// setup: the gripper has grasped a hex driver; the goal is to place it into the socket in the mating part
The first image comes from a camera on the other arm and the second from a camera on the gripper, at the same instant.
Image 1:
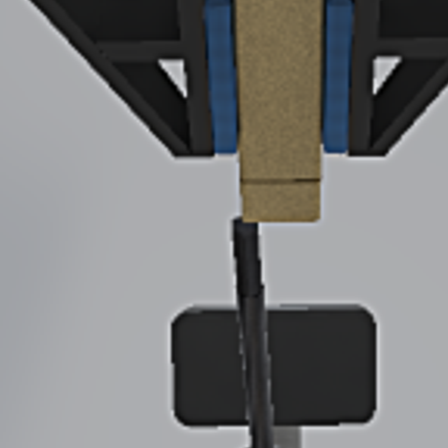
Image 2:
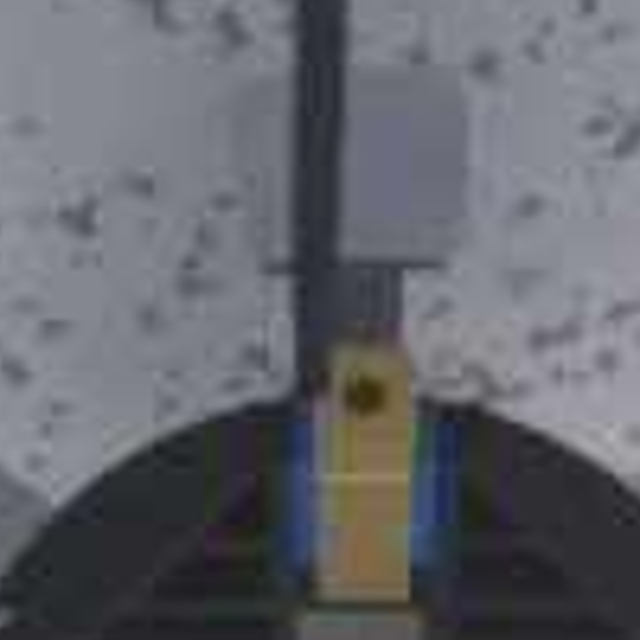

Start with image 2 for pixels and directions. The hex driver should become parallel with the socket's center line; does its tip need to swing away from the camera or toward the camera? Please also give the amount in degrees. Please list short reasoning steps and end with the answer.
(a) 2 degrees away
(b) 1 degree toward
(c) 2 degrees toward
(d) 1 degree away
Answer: Tip at (312, 384)
30 mm back along its center line: (318, 123)
If it were straight, that would be at (307, 106)
The difference has a component of 16.7 px toward the camera
At about 13.17 px/mm, that's 16.7 / 13.17 = 1.3 mm
Its back end leans asin(1.3 / 30) = 2° that way, so its tip points away from the camera
=> c

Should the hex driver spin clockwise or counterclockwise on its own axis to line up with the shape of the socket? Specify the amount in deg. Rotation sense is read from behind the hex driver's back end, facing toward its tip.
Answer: Unclear from this view: somewhere between 24 degrees clockwise and 7 degrees counterclockwise. I'd look again from closer, or from another side.

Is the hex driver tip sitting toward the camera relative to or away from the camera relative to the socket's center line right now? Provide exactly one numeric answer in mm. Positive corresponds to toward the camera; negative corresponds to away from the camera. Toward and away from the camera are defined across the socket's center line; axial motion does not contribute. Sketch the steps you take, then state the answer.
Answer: Tip at (312, 384), socket at (364, 395)
Gap along the axis ≈ 8.5 mm
Pushed straight in, it lands at (313, 450)
Its miss has a component of 55.3 px toward the camera
Scale that way ≈ 12.15 px/mm
Offset = 55.3 / 12.15 = 4.6 mm
=> 4.6

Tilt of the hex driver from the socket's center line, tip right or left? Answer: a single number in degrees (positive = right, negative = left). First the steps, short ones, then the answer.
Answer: Tip at (312, 384)
30 mm back along its center line: (318, 123)
If it were straight, that would be at (307, 106)
The difference has a component of 11.0 px right
At about 16.87 px/mm, that's 11.0 / 16.87 = 0.7 mm
Its back end leans asin(0.7 / 30) = 1° that way, so its tip points left
=> -1

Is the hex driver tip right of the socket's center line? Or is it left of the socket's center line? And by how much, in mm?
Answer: left, 3.7 mm

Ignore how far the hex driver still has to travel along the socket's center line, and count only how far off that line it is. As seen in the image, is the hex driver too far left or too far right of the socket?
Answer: Too far left
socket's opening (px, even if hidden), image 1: (280, 192)
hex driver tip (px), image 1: (244, 223)
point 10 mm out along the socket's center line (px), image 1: (281, 266)
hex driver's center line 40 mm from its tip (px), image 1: (261, 434)
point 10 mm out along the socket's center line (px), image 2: (365, 316)
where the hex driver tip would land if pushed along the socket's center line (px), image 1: (241, 159)

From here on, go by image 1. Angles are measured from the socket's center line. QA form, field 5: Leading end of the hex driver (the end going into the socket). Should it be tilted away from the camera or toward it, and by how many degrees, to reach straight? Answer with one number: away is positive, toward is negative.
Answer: 2°

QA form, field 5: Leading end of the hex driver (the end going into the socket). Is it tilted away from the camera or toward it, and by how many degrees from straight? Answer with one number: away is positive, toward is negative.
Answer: -2°

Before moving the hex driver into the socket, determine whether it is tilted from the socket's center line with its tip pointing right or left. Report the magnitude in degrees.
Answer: left, 1 degree
